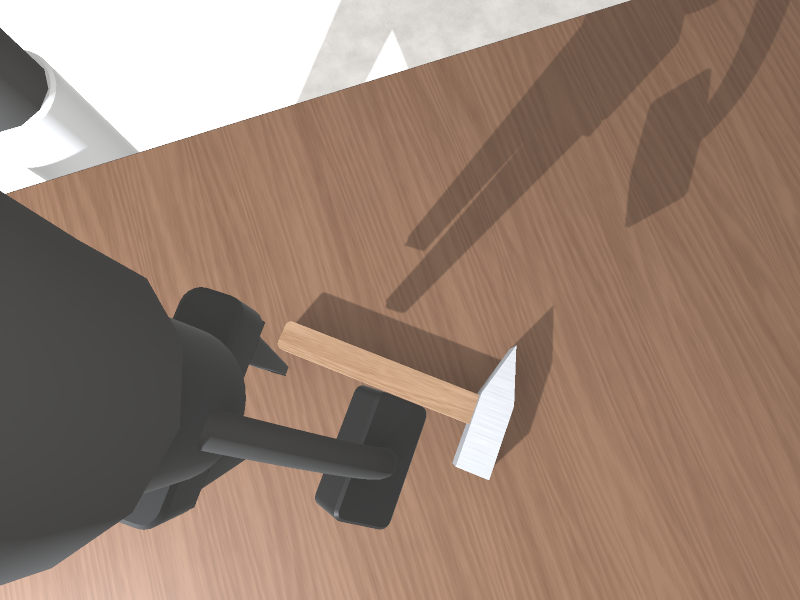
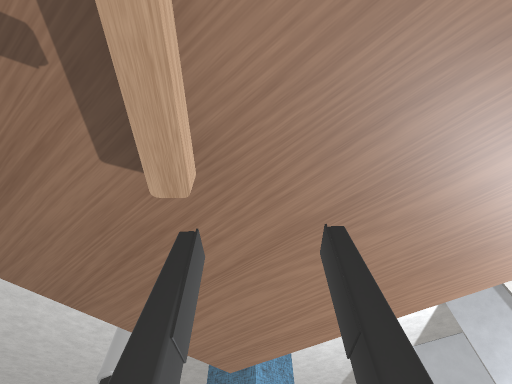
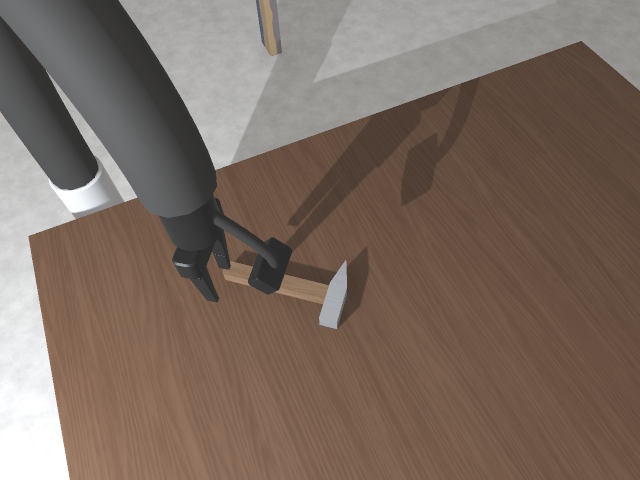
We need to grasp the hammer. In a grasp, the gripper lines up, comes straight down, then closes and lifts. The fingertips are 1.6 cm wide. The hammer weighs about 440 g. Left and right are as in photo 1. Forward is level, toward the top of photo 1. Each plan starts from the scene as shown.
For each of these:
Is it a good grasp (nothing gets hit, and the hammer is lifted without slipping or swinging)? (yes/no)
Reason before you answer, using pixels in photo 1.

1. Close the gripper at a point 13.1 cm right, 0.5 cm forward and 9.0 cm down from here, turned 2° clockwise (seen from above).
Open fingertips: [442, 425] and [458, 374]
Their height above the table: -1.7 cm
Way in: a finger hits the table at [452, 429].
Answer: no

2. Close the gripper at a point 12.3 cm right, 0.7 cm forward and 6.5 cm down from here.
Open fingertips: [434, 424] and [451, 370]
Their height above the table: 0.8 cm
Way in: clear.
The fingers overlap it by 1.1 cm from their tips.
Width at the pads: 2.3 cm
Once gripped, the pads press on it head-on.
Weight: about 440 g
Center of mass: [476, 415], 2.8 cm horizontally from the middle of where it's gripped
The pads can hold that.
Answer: yes

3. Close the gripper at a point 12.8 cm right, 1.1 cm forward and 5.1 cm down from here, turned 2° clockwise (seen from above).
Open fingertips: [441, 418] and [460, 363]
Their height above the table: 2.2 cm
Way in: clear.
Between the pads: nothing. They close 0.3 cm short of it.
Answer: no

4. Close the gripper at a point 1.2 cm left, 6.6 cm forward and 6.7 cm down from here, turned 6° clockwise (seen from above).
Open fingertips: [263, 347] and [287, 298]
Their height above the table: 0.6 cm
Way in: clear.
Between the pads: nothing. They close 0.4 cm to the side of it.
Answer: no

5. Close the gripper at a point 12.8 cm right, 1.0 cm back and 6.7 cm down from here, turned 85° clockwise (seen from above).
Open fingertips: [422, 413] and [478, 425]
Their height above the table: 0.6 cm
Way in: a finger hits the hammer at [480, 437].
Answer: no
